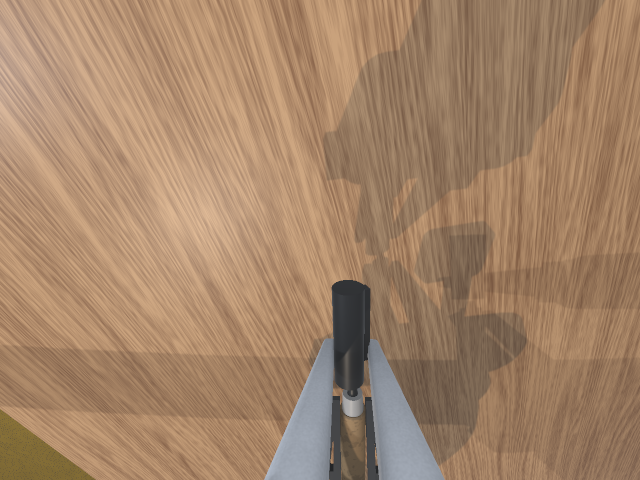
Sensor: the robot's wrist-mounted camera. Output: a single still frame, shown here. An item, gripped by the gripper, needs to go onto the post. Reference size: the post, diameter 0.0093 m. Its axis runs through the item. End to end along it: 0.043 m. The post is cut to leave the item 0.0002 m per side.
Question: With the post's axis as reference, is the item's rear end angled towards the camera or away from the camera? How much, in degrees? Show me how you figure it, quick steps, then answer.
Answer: If it were straight, the item would be seen about 46° from end-on
It's seen about 46° from end-on
Its rear end leans 46 - 46 = 0°
Answer: 0 deg

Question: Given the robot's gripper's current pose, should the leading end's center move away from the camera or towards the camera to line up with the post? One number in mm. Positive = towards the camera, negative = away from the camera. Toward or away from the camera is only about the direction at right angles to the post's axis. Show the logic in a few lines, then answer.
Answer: Leading end at [349, 379], post at [352, 382]
Gap along the axis ≈ 1.5 mm
Pushed straight on, it lands at [349, 382]
Its miss has a component of 0.0 px away from the camera
Scale that way ≈ 1.87 px/mm
Offset = 0.0 / 1.87 = 0.0 mm
Answer: 0.0

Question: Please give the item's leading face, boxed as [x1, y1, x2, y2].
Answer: [334, 368, 363, 391]

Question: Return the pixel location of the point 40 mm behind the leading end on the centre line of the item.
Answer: [348, 294]

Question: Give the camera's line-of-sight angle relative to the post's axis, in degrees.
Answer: 45 deg

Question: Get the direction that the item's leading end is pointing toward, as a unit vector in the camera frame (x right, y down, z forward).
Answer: [0.05, 0.94, 0.33]

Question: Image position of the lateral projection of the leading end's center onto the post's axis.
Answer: [352, 379]

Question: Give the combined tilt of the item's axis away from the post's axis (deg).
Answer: 0 deg
